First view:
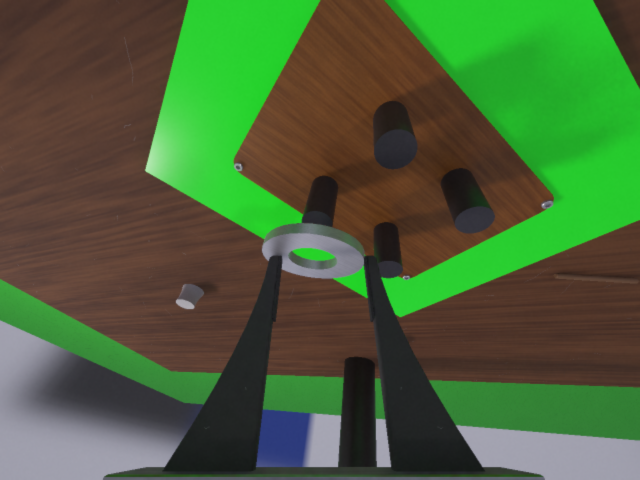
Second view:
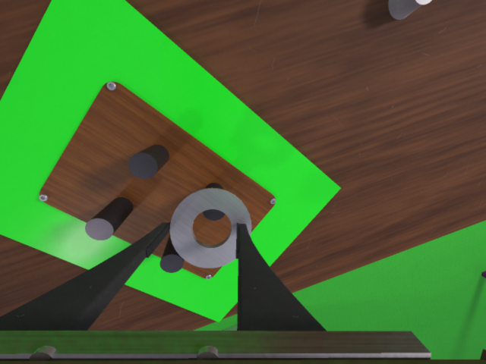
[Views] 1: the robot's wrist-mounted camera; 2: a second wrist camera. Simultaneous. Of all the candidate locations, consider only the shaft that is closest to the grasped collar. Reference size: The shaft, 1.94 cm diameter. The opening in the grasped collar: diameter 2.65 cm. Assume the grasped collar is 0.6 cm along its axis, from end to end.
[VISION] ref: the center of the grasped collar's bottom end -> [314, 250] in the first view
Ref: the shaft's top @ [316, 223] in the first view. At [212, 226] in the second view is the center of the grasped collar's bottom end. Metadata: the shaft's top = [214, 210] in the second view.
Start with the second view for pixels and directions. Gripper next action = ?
Swing the grasped collar's rear end 15 degrees farther from the camera, pivoting on its leading end. Then slide it straight on.
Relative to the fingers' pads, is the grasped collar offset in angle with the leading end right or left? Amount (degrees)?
Hard to tell from this view: probably between 14 degrees left and 15 degrees right. A closer look or another angle would help.
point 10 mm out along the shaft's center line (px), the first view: [314, 234]
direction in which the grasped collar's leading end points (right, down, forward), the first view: [0.12, -0.86, 0.50]
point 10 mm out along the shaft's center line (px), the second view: [214, 216]
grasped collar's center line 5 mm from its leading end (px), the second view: [212, 228]
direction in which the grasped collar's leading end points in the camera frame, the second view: [-0.14, -0.04, 0.99]
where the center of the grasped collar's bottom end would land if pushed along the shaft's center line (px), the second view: [212, 211]
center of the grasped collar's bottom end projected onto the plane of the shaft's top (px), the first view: [319, 222]
